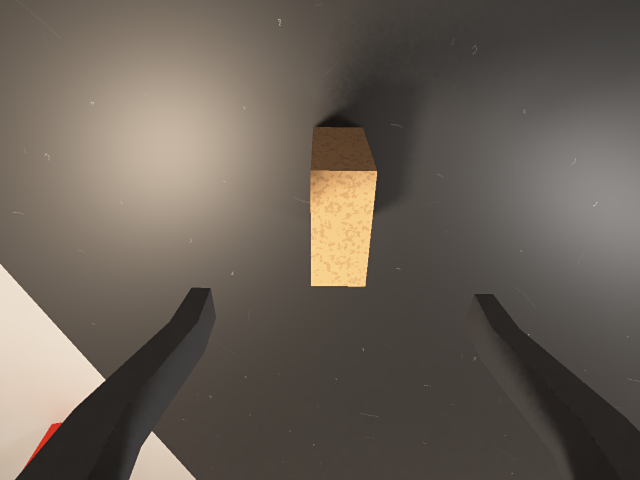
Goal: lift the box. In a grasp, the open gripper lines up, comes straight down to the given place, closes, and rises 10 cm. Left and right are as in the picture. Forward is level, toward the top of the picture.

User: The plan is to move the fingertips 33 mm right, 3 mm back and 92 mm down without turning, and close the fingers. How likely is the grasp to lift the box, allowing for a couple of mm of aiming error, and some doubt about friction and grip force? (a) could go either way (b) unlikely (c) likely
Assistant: a
